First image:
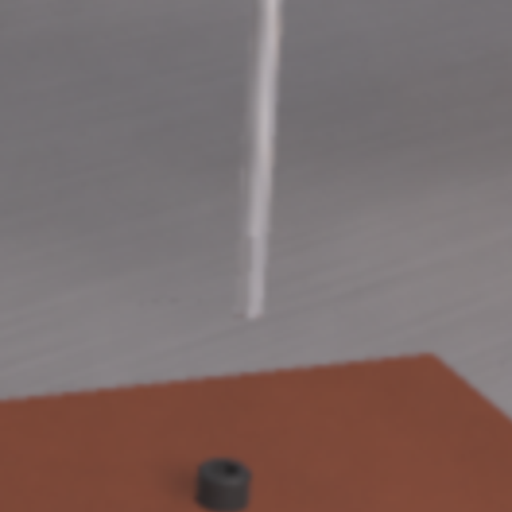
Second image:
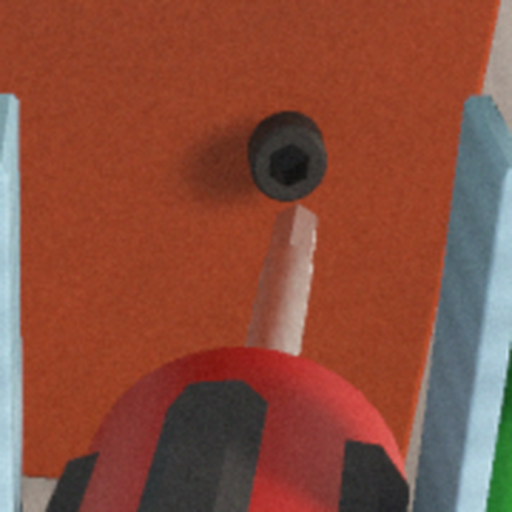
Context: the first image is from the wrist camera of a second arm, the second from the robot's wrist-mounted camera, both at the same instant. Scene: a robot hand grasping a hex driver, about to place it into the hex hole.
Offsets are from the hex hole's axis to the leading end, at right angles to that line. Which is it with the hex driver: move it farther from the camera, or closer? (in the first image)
Move it closer to the camera, 1.8 mm.
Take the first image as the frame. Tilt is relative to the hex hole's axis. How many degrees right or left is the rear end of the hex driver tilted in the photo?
2.3° left.
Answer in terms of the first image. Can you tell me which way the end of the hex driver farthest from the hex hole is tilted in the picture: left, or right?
Left
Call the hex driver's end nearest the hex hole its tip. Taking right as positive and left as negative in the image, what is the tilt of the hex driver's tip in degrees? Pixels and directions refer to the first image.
2.3°
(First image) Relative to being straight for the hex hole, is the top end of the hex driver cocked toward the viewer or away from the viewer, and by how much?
Away from the viewer, 8.1°
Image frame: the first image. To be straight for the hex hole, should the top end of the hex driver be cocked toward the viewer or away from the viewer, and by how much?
Toward the viewer, 8.1°
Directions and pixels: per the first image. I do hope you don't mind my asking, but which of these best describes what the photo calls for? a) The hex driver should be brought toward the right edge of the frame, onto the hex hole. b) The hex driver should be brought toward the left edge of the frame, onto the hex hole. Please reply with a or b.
b
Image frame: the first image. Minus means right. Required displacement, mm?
1.0 mm
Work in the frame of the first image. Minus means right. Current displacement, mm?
-1.0 mm
